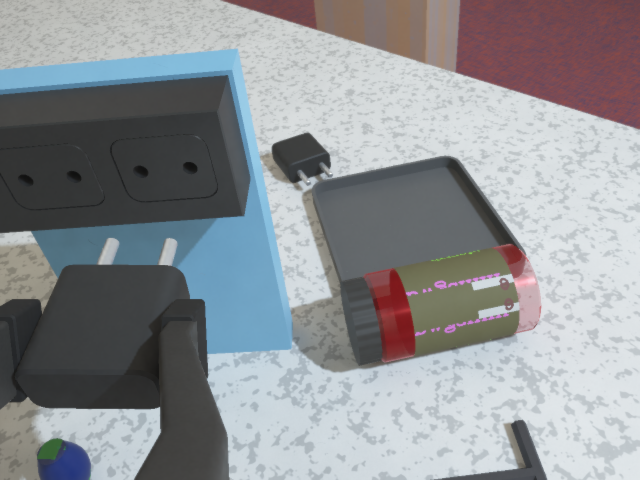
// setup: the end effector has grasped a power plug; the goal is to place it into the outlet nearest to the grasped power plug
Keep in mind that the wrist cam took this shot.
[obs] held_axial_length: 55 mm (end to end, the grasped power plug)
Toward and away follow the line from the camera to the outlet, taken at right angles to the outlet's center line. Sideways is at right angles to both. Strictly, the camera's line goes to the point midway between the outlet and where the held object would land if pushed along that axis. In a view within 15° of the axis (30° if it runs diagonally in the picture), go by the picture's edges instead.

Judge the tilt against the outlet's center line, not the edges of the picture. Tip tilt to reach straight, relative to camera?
2.9° away from the camera.
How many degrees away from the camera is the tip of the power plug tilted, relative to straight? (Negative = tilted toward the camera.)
-2.9°
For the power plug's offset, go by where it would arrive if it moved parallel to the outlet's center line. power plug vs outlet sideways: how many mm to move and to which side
0.9 mm, left
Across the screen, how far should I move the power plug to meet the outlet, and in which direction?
0.9 mm to the left
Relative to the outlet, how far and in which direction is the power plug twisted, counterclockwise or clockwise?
It's twisted 5.2° clockwise.
